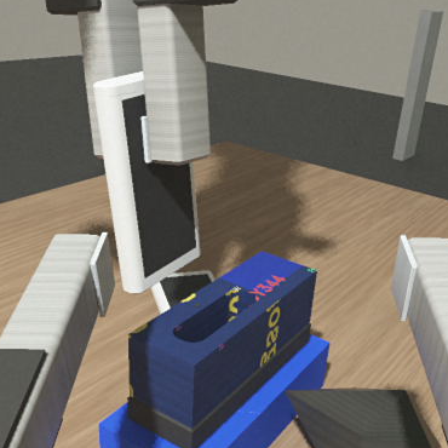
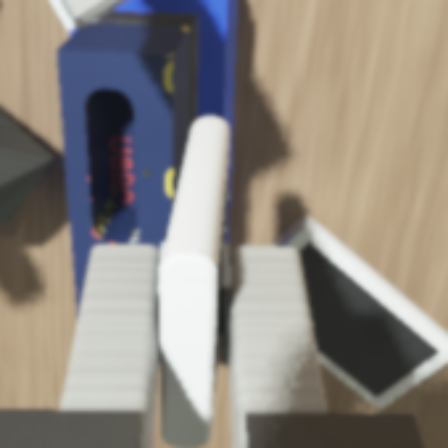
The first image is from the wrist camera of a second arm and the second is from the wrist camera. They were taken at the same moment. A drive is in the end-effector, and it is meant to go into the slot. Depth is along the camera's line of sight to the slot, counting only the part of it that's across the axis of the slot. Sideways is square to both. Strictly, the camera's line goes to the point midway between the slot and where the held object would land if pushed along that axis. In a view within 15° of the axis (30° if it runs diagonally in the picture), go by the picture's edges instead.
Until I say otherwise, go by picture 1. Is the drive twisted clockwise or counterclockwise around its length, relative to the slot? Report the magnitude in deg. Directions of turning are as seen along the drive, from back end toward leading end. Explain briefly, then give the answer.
Across its leading end, its midline runs from (156, 269) to (171, 274)
Matched to the slot, that would run from (156, 269) to (171, 274)
So it's rolled about 0°
=> 0°
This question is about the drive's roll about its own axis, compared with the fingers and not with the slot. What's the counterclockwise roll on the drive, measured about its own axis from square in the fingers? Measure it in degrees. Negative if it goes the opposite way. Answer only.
-1
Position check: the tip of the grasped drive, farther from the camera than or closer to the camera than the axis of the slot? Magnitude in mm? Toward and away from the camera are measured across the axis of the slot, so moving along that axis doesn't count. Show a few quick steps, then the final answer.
Picture 1: leading end at (163, 271), slot at (217, 314)
Picture 2: leading end at (208, 195), slot at (112, 170)
Let g be the gap along the axis, d the offset away from picture 1's camera, and s the offset to the right in picture 1
s ≈ -19.7 mm
In picture 1 it looks 14.4 mm out along the axis: 0.85 g + 0.52 d + 0.03 s = 14.4
In picture 2 it looks 22.4 mm across the axis (right is positive): 0.92 d - 0.4 s = 22.4
Solving: g = 8.0 mm, d = 15.8 mm
=> farther, 15.8 mm
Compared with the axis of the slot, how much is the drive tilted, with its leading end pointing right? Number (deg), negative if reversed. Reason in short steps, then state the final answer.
Leading end at (163, 271)
50 mm back along its center line: (148, 137)
If it were straight, that would be at (165, 137)
The difference has a component of 16.6 px left
At about 3.05 px/mm, that's 16.6 / 3.05 = 5.4 mm
Its back end leans asin(5.4 / 50) = 6° that way, so its leading end points right
=> +6
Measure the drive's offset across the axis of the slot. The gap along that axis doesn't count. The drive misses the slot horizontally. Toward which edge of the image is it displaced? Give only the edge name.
left
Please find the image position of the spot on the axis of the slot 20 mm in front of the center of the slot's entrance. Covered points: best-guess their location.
(220, 263)
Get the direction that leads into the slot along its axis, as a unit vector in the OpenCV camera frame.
[-0.07, 0.89, 0.45]
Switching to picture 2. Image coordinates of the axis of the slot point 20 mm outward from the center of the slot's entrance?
(90, 205)
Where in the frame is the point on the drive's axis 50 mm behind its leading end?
(194, 299)
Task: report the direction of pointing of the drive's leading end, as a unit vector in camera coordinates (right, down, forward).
[0.08, -0.48, 0.87]
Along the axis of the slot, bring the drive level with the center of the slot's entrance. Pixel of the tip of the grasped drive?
(213, 181)
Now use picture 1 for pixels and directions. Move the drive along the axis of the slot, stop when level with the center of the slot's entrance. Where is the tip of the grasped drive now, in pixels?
(163, 290)
